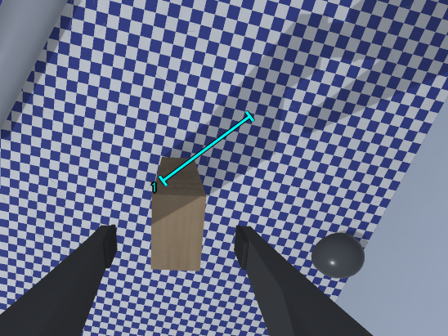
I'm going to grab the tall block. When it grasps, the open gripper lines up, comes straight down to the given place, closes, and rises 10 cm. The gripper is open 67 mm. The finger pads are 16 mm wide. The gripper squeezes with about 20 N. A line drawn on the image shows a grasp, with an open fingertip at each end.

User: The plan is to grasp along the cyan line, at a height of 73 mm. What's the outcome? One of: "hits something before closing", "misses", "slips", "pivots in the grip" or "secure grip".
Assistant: hits something before closing
